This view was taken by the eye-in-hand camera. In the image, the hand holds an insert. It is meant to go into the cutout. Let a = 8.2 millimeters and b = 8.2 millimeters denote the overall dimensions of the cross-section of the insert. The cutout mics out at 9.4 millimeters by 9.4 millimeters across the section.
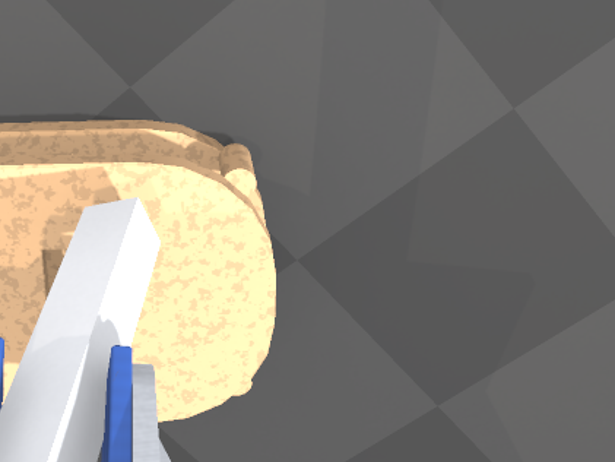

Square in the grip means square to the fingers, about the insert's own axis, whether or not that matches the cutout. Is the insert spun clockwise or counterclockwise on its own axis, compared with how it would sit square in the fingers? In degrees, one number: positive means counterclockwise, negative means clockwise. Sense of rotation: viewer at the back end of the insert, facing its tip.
29

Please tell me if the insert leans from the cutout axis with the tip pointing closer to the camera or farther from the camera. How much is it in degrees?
Closer, 12°

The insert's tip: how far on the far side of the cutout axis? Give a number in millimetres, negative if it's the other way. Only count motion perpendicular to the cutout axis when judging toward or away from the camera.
-13.9

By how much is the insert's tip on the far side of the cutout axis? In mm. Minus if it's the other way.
-13.9

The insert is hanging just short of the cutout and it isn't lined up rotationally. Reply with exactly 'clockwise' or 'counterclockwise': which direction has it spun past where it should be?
counterclockwise

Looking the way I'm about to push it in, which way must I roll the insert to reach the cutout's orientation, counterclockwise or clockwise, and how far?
Clockwise, 20°.

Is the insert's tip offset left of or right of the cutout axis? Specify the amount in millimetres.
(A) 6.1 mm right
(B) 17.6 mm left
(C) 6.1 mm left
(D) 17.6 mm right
A

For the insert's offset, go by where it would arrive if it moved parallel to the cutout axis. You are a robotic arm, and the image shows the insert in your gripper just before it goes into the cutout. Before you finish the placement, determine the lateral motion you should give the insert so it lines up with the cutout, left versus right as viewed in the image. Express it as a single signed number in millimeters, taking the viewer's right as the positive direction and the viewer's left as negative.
-6.1 mm

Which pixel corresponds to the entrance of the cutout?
(74, 276)

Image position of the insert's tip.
(123, 223)

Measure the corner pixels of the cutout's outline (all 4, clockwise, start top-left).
(41, 250), (104, 249), (107, 301), (46, 302)

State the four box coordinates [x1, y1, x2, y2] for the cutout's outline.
[41, 249, 107, 302]

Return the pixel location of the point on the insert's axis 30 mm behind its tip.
(61, 399)

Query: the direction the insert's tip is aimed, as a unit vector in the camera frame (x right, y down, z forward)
[0.22, -0.57, 0.79]

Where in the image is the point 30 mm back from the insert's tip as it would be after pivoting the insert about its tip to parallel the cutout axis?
(113, 367)
